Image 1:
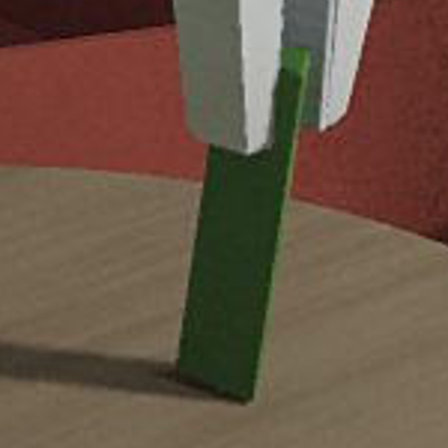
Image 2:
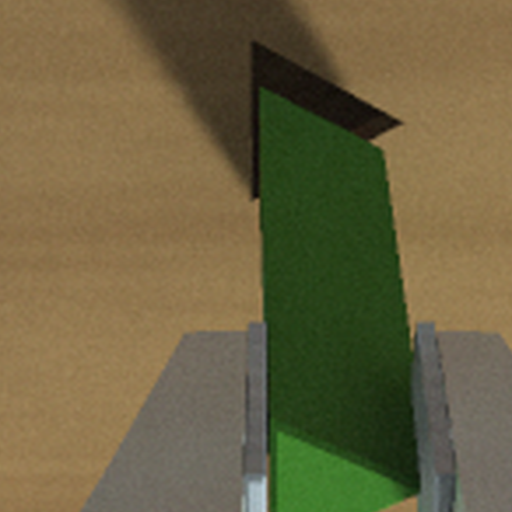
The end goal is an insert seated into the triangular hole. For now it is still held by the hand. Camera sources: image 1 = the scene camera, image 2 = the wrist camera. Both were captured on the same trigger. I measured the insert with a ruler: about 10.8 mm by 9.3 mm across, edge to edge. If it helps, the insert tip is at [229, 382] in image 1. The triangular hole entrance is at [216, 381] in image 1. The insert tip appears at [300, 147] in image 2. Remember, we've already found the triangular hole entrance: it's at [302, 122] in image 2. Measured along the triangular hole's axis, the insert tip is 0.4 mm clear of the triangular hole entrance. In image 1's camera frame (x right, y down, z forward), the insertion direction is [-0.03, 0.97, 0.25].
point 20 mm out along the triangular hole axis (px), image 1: [229, 214]
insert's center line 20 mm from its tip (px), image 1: [254, 217]
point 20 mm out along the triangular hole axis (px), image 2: [306, 255]
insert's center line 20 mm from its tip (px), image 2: [311, 299]
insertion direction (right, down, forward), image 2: [0.00, -0.59, 0.81]
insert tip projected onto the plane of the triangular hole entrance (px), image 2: [300, 145]
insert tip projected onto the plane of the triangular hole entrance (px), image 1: [229, 385]

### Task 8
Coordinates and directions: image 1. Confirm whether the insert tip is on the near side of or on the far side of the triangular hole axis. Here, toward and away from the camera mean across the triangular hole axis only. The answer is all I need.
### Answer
near side

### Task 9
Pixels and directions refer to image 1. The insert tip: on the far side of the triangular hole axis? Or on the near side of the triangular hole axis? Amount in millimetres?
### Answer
near side, 1.1 mm

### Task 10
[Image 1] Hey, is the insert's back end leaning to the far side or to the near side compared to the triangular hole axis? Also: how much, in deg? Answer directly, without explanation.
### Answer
near side, 1.1°

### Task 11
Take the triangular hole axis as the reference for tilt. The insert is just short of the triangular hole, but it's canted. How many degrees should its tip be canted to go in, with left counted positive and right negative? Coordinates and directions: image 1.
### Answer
-4.0°
